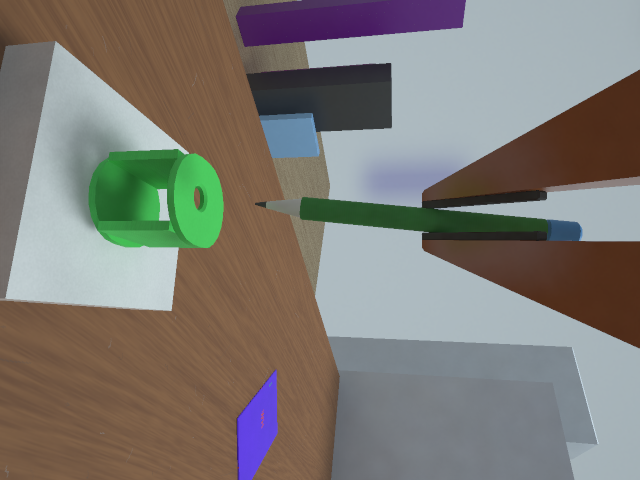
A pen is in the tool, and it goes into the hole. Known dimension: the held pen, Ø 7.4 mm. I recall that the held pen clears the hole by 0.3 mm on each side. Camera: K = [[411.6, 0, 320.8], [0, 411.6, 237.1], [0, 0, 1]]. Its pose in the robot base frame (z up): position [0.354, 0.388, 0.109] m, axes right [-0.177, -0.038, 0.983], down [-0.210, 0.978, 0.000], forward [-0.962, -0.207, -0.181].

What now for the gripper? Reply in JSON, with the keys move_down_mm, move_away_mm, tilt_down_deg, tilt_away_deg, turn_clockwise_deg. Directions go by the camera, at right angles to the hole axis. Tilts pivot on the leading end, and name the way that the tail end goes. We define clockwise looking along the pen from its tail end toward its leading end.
{"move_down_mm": -2.3, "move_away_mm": -1.3, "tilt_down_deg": -6, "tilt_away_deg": -3, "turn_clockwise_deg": 0}
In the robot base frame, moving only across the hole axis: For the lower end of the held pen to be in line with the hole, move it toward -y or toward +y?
-y
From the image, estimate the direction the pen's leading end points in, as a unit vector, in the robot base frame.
[0.08, -0.09, -0.99]
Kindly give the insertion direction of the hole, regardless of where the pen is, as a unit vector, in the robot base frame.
[0.00, 0.00, -1.00]
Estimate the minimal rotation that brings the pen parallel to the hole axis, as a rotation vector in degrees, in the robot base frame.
[5, 4, 0]
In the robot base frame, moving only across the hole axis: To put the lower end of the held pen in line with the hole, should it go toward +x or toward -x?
+x
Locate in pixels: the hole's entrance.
(200, 197)
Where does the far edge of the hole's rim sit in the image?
(206, 197)
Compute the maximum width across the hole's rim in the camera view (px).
24 px
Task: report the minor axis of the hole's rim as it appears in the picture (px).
11 px
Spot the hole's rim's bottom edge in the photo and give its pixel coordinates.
(201, 209)
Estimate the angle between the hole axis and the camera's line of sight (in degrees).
63°
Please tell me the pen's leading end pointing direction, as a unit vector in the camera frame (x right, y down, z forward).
[-0.99, -0.10, 0.13]
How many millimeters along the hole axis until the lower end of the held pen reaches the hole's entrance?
18.5 mm
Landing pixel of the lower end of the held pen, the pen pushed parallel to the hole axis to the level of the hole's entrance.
(203, 204)
